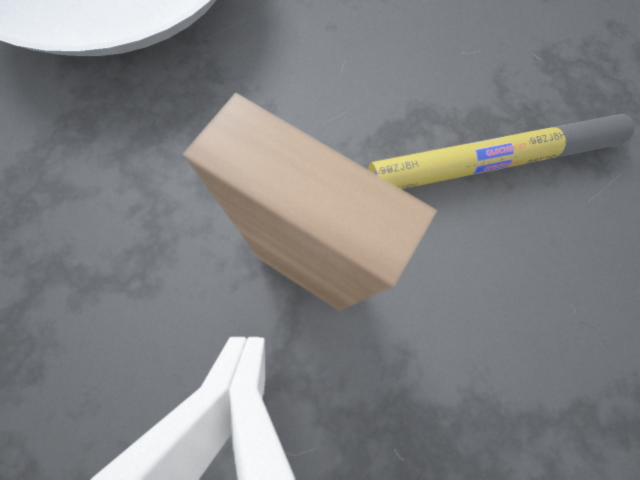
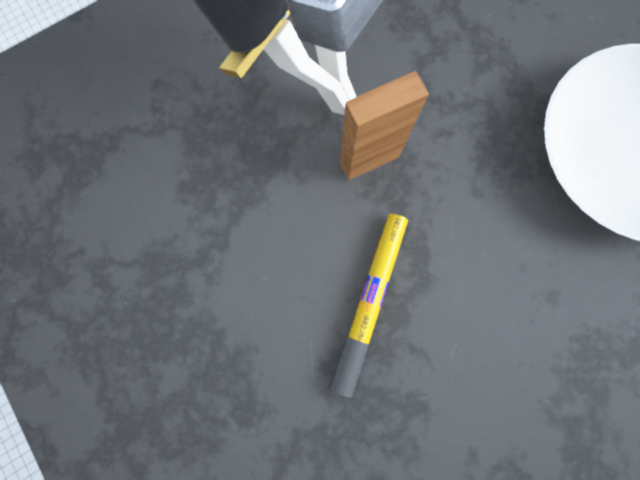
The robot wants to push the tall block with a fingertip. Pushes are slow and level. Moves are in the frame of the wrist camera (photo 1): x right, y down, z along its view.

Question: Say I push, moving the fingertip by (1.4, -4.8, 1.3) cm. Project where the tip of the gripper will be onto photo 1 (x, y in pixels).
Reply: (284, 244)

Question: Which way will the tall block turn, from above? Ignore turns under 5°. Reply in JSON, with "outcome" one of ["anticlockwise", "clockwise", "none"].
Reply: {"outcome": "clockwise"}
